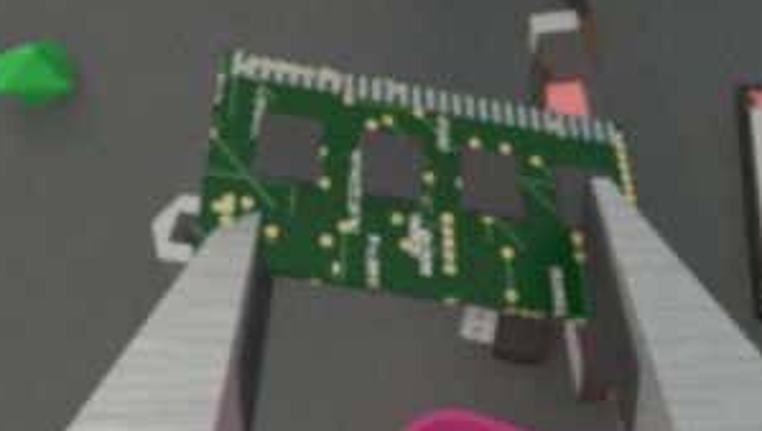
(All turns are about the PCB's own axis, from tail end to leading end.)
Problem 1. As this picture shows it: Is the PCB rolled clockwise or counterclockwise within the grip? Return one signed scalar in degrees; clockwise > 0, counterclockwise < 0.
17.4
